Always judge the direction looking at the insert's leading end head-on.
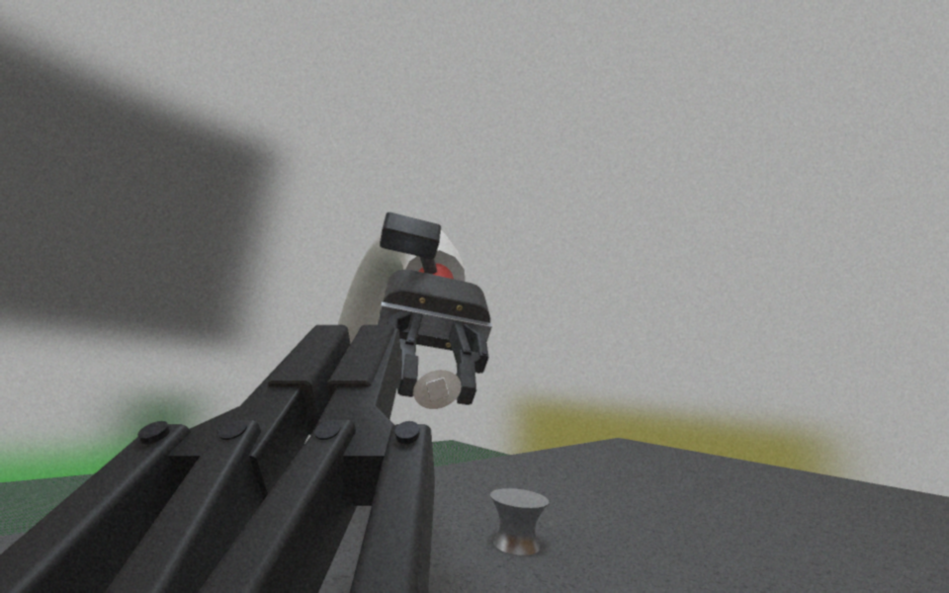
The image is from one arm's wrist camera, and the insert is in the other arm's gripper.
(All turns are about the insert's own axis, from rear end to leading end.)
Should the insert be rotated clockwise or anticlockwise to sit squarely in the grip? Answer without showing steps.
Clockwise
